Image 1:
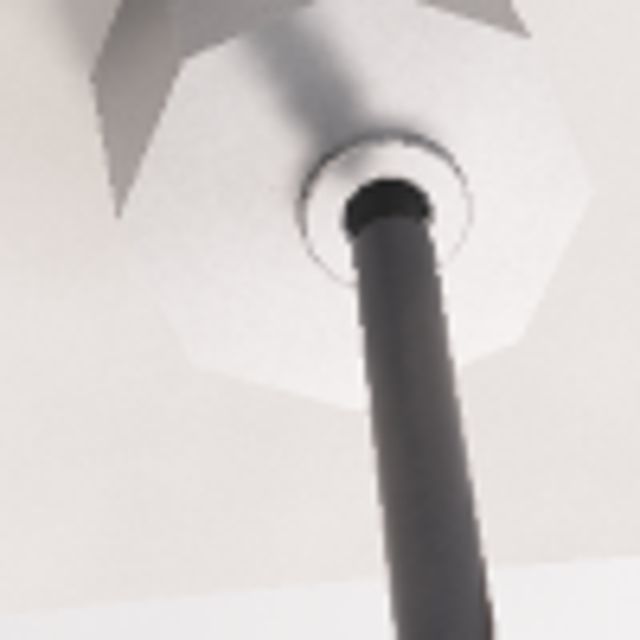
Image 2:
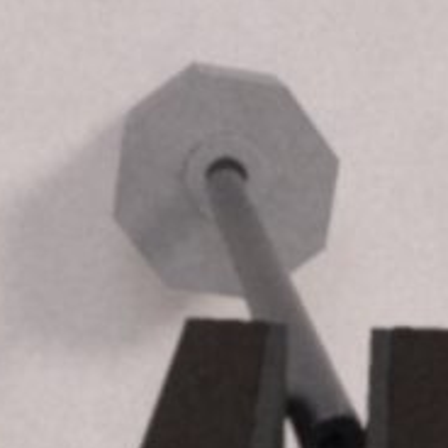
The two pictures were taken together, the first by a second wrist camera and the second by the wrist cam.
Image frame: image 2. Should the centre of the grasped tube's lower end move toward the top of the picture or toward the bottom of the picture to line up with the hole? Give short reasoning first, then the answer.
Leading end at (225, 189), hole at (226, 178)
Gap along the axis ≈ 7.5 mm
Pushed straight in, it lands at (223, 183)
Its miss has a component of 5.0 px toward the bottom of the picture
Scale that way ≈ 6.07 px/mm
Offset = 5.0 / 6.07 = 0.8 mm
Answer: up
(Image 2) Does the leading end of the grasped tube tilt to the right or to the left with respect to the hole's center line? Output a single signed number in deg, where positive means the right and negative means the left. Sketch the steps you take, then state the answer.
Leading end at (225, 189)
50 mm back along its center line: (263, 279)
If it were straight, that would be at (241, 245)
The difference has a component of 21.9 px to the right
At about 7.82 px/mm, that's 21.9 / 7.82 = 2.8 mm
Its back end leans asin(2.8 / 50) = 3° that way, so its leading end points to the left
Answer: -3
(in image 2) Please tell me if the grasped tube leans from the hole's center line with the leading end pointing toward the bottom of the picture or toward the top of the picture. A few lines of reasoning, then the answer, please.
Leading end at (225, 189)
50 mm back along its center line: (263, 279)
If it were straight, that would be at (241, 245)
The difference has a component of 35.2 px toward the bottom of the picture
At about 7.73 px/mm, that's 35.2 / 7.73 = 4.6 mm
Its back end leans asin(4.6 / 50) = 5° that way, so its leading end points toward the top of the picture
Answer: up
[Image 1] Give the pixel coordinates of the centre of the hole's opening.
(387, 218)
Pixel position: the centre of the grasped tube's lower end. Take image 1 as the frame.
(394, 252)
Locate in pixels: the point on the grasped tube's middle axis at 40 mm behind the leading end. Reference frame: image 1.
(432, 539)
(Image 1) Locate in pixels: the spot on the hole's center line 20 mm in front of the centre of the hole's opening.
(430, 333)
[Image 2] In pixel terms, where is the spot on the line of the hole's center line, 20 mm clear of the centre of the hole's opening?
(231, 195)
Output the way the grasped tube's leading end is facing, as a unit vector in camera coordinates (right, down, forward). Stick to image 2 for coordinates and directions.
[-0.18, -0.34, 0.92]
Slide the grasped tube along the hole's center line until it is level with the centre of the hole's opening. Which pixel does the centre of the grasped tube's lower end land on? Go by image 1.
(378, 211)
